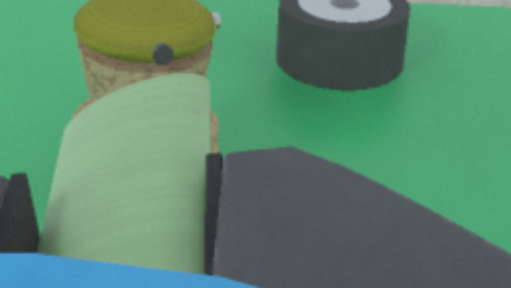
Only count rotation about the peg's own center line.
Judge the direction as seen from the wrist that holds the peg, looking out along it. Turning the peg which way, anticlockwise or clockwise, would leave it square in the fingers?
clockwise
